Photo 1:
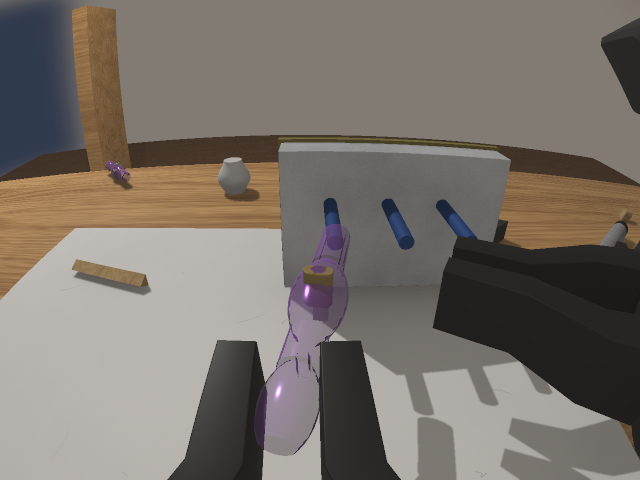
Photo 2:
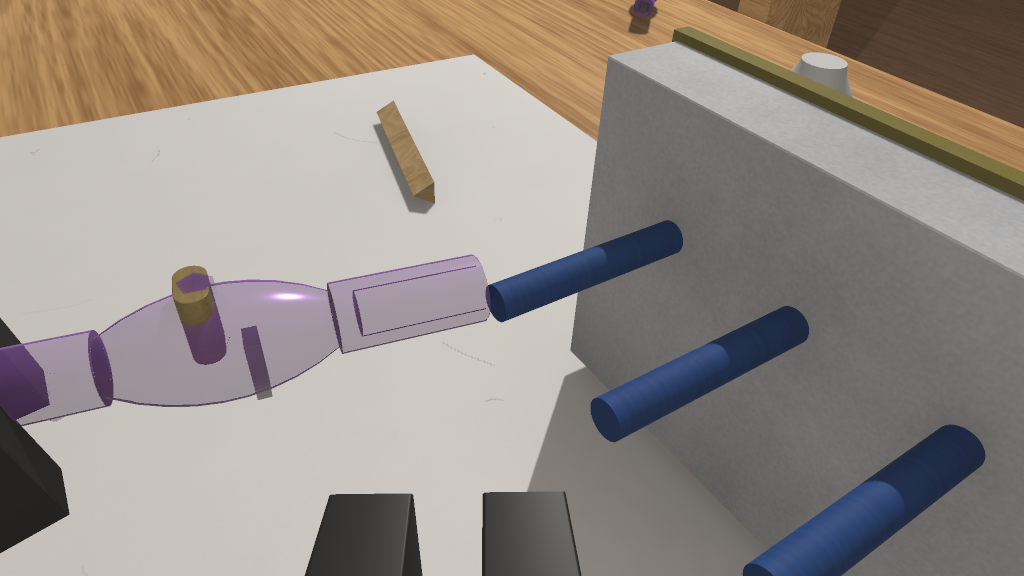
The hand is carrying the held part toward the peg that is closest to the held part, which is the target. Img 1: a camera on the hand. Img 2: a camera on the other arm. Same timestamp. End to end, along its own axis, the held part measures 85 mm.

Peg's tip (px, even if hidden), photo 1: (335, 243)
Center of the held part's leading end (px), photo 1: (336, 236)
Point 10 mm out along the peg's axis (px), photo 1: (337, 256)
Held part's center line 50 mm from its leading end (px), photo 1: (311, 326)
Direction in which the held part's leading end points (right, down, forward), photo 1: [0.17, -0.47, 0.87]
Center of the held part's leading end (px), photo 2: (479, 287)
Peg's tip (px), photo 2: (495, 303)
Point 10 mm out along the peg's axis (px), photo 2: (441, 324)
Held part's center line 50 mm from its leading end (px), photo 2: (129, 362)
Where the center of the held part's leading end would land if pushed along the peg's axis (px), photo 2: (496, 281)
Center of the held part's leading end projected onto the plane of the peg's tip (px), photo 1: (335, 232)

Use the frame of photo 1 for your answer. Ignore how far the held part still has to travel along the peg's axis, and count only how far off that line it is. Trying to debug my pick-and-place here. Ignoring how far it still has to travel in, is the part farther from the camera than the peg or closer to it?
Closer

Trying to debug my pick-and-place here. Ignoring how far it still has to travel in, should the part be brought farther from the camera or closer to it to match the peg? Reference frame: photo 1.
Farther

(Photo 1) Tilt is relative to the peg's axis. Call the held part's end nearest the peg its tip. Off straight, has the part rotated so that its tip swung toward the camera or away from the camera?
Away from the camera

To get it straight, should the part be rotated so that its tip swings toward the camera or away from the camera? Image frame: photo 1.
Toward the camera

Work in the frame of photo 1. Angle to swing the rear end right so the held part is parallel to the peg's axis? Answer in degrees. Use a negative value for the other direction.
+11.0

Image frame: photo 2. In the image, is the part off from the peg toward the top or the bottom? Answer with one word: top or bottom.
top

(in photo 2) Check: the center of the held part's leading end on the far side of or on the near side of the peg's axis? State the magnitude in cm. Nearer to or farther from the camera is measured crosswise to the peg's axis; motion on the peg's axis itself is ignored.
Near side, 0.32 cm
